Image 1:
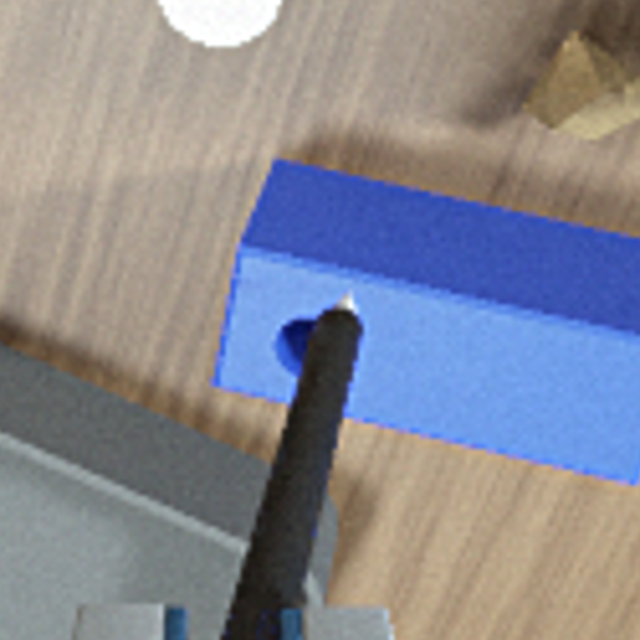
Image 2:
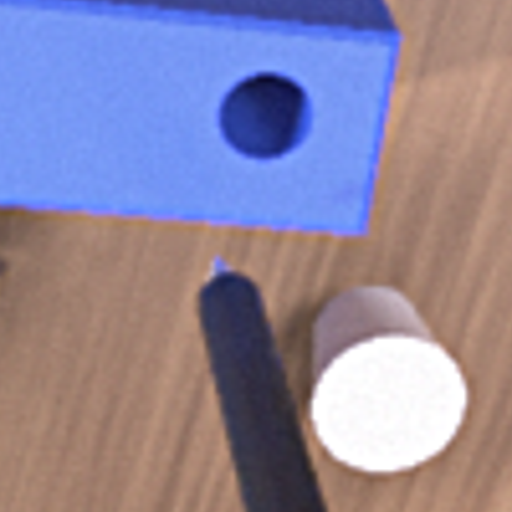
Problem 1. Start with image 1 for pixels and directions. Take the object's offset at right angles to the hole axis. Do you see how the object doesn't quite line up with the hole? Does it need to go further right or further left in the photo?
It needs to go further left.
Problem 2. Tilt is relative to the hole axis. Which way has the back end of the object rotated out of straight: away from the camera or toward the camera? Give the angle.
Away from the camera, 3.3°
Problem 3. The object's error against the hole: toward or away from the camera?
Toward
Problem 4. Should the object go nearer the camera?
No
